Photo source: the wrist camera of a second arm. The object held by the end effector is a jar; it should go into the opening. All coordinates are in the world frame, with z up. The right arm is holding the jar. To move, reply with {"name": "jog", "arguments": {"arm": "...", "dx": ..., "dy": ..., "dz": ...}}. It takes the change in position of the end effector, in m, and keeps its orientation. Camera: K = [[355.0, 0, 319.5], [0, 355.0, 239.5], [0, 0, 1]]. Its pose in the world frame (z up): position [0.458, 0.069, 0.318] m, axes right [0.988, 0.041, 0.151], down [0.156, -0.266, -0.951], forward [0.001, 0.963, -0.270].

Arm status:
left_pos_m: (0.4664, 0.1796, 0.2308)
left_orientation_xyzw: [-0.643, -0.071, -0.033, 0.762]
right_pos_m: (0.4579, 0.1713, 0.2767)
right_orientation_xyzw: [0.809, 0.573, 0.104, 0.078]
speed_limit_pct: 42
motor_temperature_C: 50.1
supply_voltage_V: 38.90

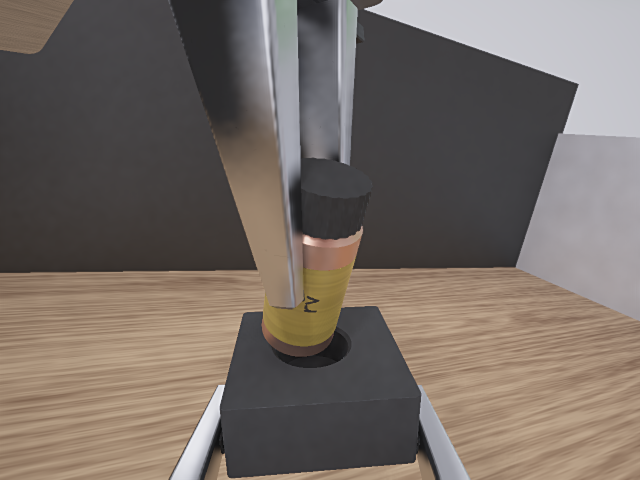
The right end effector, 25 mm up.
{"name": "jog", "arguments": {"arm": "right", "dx": 0.0000, "dy": 0.0000, "dz": 0.0250}}
